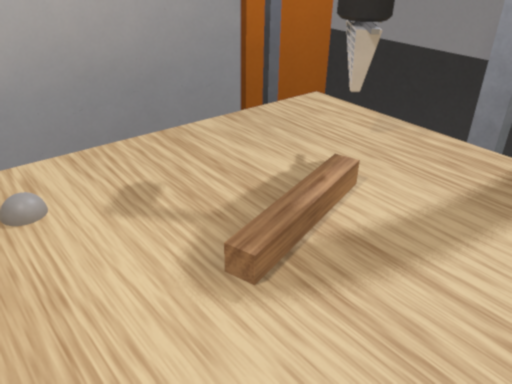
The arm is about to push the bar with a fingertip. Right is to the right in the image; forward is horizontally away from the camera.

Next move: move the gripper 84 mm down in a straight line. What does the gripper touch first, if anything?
The table
